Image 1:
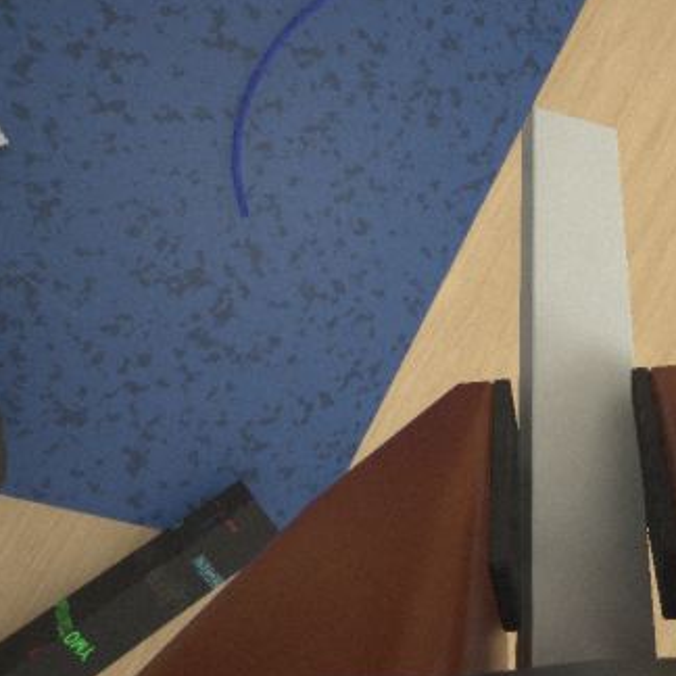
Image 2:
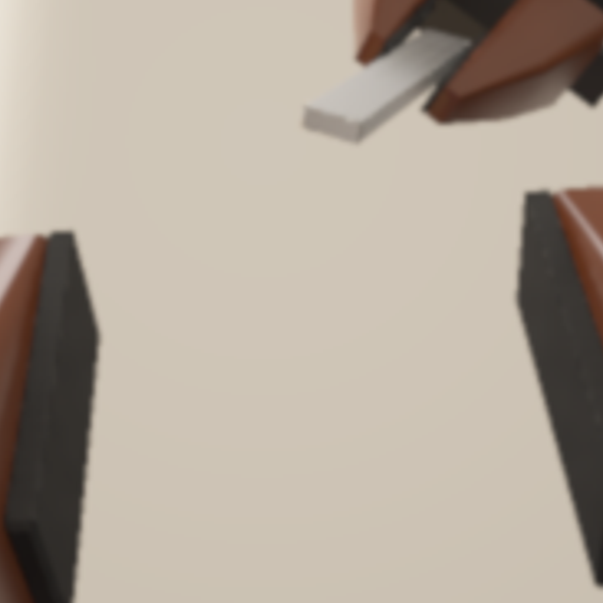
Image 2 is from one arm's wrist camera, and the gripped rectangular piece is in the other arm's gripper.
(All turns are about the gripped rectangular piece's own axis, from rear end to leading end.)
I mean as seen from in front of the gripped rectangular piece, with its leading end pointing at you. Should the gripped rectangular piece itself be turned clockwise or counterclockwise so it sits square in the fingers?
Clockwise
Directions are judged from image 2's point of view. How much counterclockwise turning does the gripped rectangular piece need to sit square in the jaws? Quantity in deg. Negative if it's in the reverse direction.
-25
